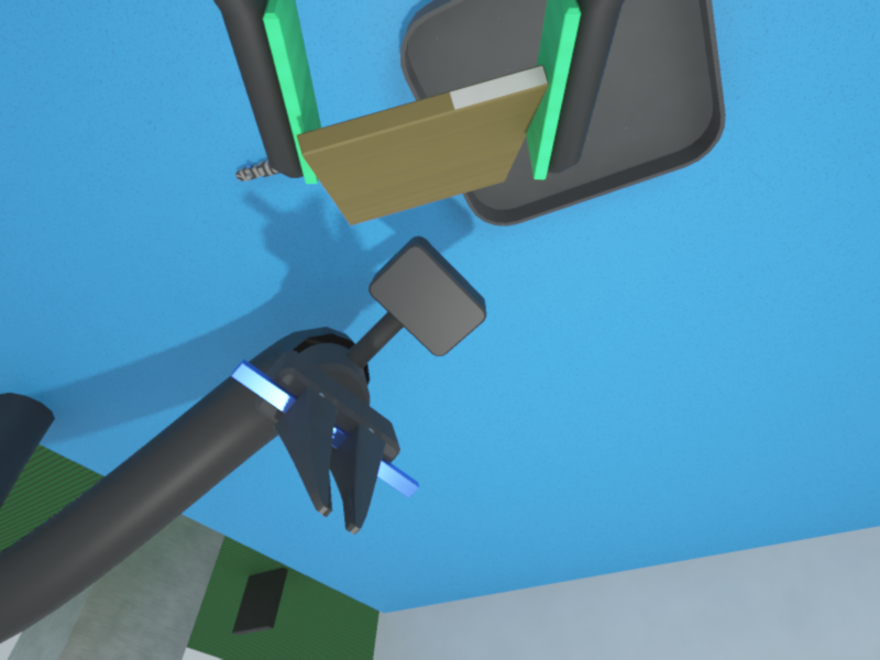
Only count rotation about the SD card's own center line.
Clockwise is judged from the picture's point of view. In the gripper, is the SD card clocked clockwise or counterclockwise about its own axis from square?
counterclockwise

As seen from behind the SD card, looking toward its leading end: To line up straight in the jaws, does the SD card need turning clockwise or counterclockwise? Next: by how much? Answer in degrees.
clockwise, 15 degrees

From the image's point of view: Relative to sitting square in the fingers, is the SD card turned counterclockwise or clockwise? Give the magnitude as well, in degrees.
counterclockwise, 15 degrees

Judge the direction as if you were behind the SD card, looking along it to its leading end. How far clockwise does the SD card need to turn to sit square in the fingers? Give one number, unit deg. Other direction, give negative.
15
